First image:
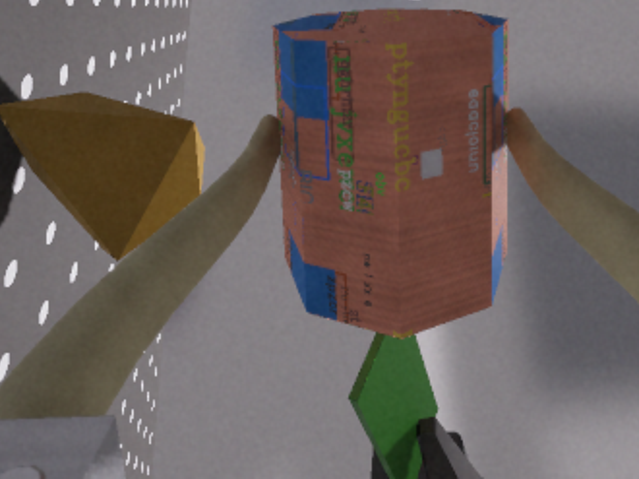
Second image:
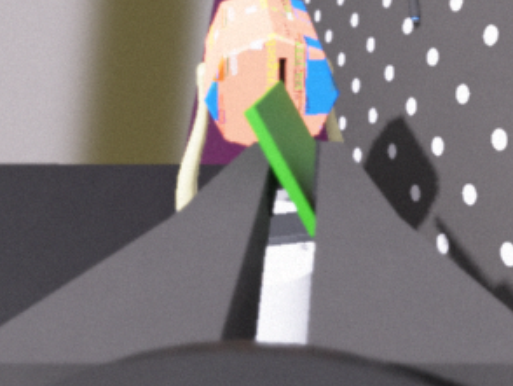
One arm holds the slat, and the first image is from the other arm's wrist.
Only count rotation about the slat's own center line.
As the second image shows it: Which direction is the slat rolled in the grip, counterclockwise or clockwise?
Counterclockwise
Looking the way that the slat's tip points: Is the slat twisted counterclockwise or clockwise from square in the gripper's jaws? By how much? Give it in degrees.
Counterclockwise, 29°
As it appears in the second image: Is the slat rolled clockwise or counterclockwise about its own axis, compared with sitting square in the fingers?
Counterclockwise
